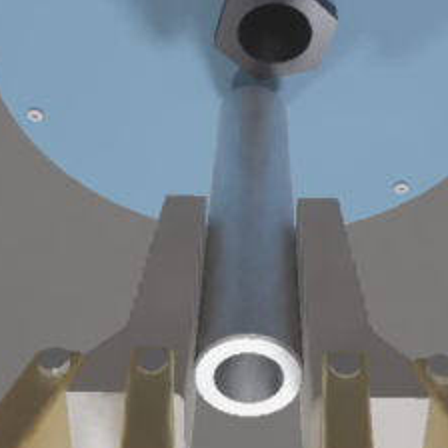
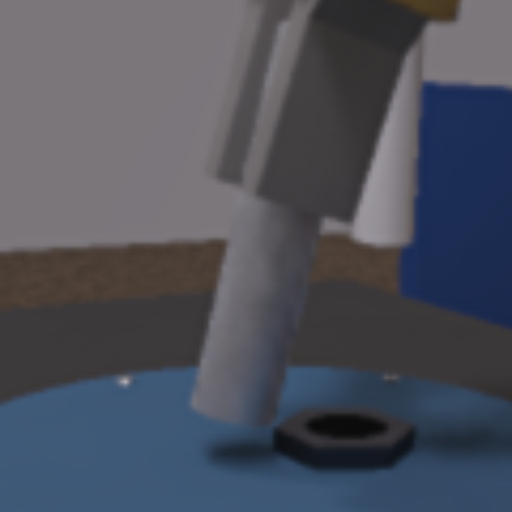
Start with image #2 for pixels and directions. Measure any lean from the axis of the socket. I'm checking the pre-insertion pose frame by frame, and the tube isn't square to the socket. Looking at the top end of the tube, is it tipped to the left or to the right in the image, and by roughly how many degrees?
To the right, about 12°
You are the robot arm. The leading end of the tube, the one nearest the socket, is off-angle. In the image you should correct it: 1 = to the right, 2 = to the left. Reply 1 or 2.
1
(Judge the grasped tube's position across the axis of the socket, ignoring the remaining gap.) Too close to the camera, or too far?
Too close.
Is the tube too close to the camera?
Yes.
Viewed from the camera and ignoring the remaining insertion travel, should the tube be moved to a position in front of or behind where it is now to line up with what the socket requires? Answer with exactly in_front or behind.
behind
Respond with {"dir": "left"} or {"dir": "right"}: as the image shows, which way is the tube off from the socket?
{"dir": "left"}
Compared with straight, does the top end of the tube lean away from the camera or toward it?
away
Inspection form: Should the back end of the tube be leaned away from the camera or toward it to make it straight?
The back end should be leaned 4° toward the camera.
